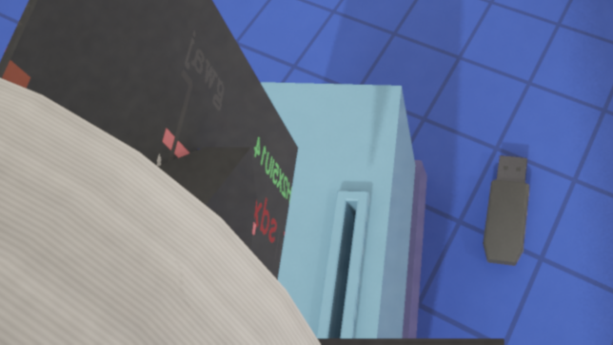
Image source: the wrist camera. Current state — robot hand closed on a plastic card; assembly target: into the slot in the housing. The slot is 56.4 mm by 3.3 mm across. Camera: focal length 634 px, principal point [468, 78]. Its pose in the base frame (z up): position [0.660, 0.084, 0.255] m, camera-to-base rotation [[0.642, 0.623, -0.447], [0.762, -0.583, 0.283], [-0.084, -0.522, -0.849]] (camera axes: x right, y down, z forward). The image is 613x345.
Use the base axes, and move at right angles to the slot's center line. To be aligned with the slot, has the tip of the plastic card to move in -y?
no

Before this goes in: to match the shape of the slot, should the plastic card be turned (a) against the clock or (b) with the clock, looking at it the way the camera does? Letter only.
b

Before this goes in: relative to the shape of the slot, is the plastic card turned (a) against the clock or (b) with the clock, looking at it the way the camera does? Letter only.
a

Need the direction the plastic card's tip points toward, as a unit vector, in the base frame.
[-0.03, -0.05, -1.00]

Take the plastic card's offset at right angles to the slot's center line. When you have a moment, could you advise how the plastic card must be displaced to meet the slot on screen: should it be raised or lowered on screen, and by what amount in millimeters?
Raised, 0.9 mm

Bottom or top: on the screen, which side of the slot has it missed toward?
bottom

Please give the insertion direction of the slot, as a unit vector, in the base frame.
[-0.06, -0.06, -1.00]

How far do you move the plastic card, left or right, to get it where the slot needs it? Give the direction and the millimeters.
5.6 mm right

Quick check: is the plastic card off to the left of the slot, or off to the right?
It's off to the left.

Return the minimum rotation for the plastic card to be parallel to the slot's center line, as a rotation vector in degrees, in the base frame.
[-1, 1, 0]

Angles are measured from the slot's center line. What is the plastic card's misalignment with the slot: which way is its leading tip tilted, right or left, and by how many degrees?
Right, 2 degrees

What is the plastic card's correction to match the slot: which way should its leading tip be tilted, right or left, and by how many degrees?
Left, 2 degrees
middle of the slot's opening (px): [338, 301]
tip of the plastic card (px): [278, 264]
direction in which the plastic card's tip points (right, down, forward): [0.03, 0.53, 0.85]
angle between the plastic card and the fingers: 49°
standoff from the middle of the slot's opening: 39.7 mm
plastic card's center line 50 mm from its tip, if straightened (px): [189, 169]
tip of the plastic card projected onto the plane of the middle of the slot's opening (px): [316, 305]
